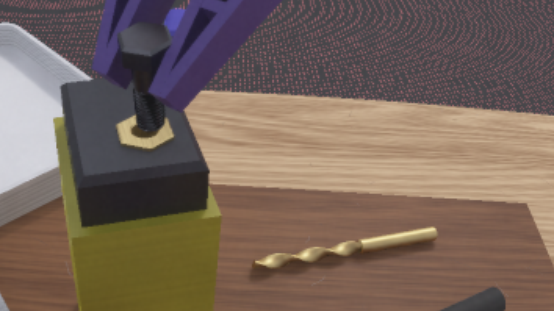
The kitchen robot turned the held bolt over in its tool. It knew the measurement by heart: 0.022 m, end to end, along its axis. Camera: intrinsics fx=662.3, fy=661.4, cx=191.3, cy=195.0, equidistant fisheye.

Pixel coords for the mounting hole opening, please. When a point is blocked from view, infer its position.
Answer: (144, 129)
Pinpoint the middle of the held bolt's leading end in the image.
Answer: (150, 122)
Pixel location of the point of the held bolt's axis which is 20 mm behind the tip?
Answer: (145, 43)
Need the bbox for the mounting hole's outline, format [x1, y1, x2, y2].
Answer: [131, 121, 158, 137]
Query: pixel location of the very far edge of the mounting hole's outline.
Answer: (144, 121)
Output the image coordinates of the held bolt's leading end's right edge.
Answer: (165, 121)
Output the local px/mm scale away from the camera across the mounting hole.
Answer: 2.4
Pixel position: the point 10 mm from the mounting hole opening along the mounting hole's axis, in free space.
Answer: (144, 95)
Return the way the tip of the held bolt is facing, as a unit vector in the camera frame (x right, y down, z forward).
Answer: [0.01, 0.64, 0.77]
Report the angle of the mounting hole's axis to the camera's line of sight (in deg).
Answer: 54 degrees
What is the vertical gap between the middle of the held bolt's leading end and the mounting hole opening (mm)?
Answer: 19.1 mm
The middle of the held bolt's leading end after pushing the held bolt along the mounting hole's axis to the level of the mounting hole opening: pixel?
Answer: (151, 193)
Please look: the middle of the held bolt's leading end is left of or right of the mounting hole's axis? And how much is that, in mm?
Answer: right, 1.3 mm
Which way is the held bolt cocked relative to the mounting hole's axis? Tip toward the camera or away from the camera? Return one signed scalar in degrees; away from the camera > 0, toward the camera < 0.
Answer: 8
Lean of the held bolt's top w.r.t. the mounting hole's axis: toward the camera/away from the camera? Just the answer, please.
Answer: toward
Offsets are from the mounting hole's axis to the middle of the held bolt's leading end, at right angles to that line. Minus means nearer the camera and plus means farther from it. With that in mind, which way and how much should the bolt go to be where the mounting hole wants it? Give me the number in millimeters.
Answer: +24.2 mm
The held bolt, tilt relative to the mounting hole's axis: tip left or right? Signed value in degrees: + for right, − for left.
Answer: 3
